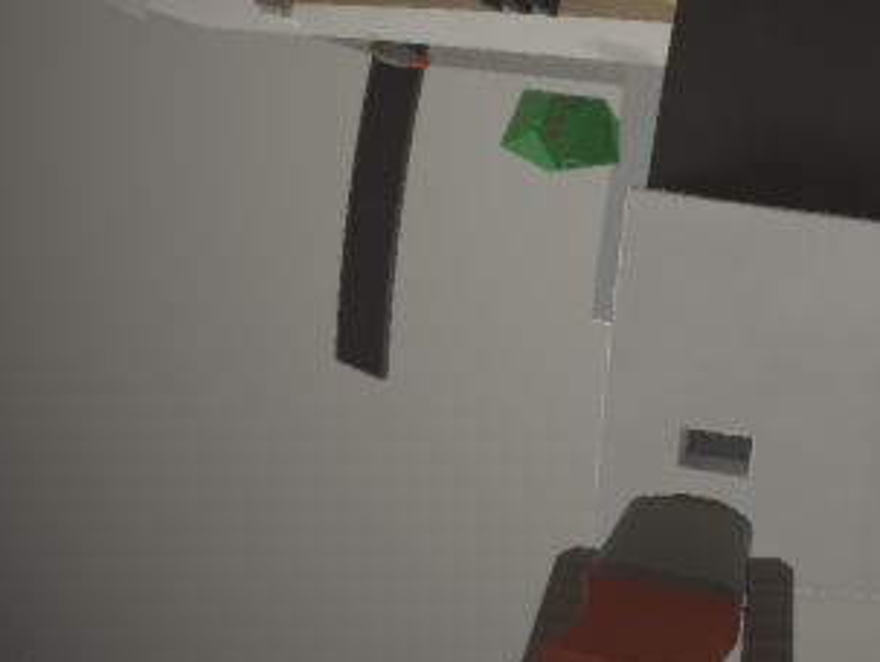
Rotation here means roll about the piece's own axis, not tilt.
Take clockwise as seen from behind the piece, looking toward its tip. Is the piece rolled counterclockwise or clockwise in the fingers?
Clockwise
